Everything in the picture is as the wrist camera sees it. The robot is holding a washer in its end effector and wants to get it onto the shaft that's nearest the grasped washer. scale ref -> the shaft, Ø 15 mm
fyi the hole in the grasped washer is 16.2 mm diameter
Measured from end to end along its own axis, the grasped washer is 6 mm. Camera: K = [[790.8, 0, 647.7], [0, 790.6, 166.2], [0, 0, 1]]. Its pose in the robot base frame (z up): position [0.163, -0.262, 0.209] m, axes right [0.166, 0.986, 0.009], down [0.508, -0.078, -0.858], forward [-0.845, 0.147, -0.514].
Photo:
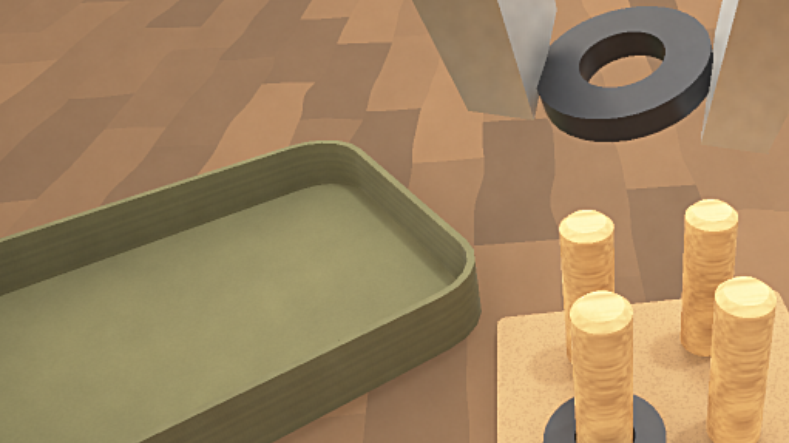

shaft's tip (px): (601, 305)
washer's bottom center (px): (628, 82)
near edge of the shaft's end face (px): (601, 321)
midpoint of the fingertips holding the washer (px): (626, 75)
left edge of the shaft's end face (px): (577, 306)
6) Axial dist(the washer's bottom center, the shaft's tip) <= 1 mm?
no
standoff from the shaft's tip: 61.9 mm
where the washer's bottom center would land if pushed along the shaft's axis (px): (629, 332)
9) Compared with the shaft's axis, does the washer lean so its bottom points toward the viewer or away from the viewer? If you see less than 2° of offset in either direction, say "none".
away
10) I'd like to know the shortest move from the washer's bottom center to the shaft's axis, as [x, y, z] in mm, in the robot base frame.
[-10.0, -5.3, 0.0]
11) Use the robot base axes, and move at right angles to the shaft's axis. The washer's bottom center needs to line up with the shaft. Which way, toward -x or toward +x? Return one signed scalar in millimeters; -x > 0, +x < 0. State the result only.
10.0
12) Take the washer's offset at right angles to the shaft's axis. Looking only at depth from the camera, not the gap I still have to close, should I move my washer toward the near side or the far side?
Toward the far side.
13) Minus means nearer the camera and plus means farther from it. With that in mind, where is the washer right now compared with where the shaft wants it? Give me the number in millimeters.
-9.3 mm
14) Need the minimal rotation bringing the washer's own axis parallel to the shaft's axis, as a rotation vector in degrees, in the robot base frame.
[-14, -11, 0]
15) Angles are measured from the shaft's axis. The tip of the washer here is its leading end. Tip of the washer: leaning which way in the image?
Right
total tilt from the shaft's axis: 18°
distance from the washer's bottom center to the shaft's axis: 11.3 mm
